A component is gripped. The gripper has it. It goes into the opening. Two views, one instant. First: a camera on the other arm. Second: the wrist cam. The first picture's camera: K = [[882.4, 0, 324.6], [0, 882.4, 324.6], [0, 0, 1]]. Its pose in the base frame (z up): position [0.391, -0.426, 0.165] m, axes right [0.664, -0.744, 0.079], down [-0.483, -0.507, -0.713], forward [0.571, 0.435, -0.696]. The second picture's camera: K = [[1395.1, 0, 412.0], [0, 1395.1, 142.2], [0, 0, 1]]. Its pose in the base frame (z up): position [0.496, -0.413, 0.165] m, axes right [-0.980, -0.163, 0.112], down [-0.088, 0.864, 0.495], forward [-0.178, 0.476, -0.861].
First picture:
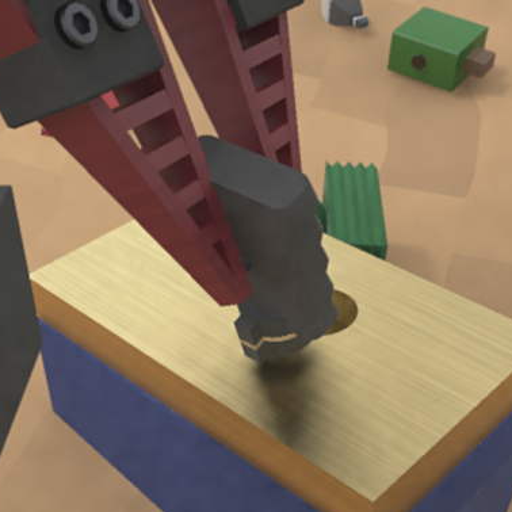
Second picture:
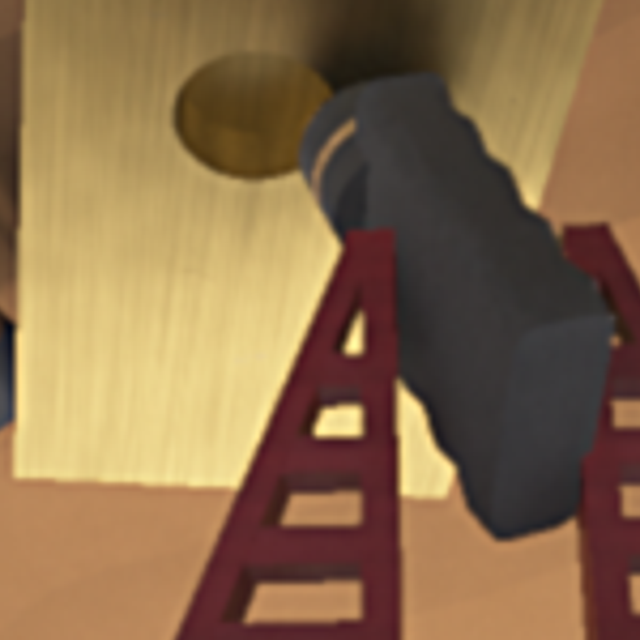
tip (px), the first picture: (283, 325)
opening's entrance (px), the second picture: (255, 118)
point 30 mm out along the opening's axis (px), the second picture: (253, 356)
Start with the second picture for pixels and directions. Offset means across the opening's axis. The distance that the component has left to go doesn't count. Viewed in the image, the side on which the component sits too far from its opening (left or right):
Right
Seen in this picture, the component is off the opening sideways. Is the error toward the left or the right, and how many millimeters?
Toward the right, 10 mm
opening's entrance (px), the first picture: (318, 311)
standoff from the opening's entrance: 3 mm
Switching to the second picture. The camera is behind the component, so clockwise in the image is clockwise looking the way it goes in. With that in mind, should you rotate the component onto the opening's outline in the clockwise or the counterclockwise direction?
Rotate it in the clockwise direction.
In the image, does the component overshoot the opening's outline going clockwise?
No.
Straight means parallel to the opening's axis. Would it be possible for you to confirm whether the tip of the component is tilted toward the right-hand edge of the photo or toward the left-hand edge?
It is tilted toward the left-hand edge.
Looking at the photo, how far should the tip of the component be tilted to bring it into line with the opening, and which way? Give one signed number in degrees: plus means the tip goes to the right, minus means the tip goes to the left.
15.9°
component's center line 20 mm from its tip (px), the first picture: (263, 254)
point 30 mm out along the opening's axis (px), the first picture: (311, 171)
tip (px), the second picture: (367, 141)
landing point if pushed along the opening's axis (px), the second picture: (365, 120)
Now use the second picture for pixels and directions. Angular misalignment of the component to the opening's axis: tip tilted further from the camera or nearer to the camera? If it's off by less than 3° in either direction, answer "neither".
further
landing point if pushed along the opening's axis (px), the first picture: (284, 339)
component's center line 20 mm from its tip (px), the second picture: (448, 272)
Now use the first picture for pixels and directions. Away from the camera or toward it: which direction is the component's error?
Toward the camera.
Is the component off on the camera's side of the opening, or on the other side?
the camera's side
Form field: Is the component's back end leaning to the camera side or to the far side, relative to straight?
The back end leans 15.3° to the camera side.
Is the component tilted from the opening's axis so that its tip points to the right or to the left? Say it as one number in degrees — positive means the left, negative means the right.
-6.0
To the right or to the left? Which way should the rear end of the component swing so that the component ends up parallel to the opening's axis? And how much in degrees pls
6.0° right
